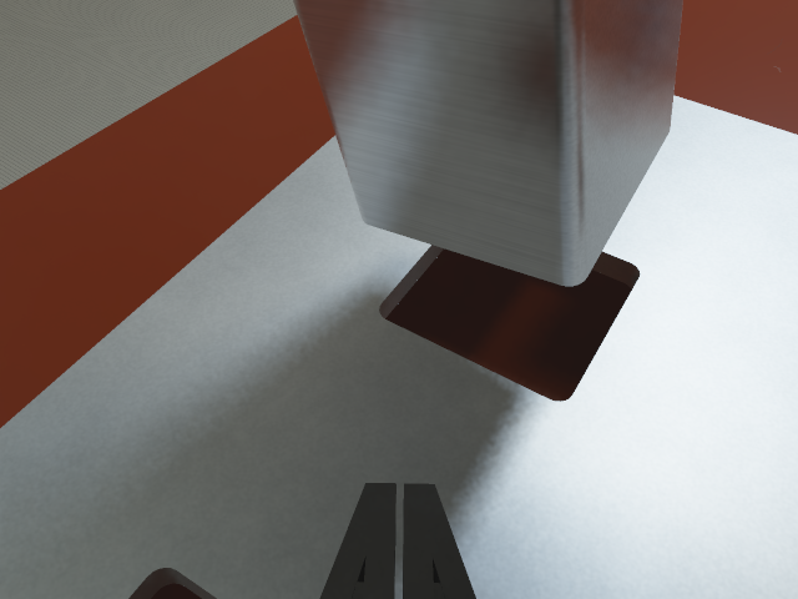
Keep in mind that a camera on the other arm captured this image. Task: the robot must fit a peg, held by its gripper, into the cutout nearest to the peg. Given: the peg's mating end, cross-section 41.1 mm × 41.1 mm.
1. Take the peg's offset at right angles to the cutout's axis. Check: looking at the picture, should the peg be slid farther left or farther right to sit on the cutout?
Farther right
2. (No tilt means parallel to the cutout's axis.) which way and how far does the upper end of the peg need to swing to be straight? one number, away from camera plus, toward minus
+5°
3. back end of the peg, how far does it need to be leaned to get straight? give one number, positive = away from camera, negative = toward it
+5°
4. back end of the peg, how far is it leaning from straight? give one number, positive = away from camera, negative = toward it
-5°
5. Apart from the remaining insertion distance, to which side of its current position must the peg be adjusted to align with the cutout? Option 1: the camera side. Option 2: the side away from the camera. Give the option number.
2
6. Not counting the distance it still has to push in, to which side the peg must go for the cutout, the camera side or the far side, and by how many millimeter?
To the far side, 2.4 mm.
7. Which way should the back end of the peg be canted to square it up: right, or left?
It should be canted right.
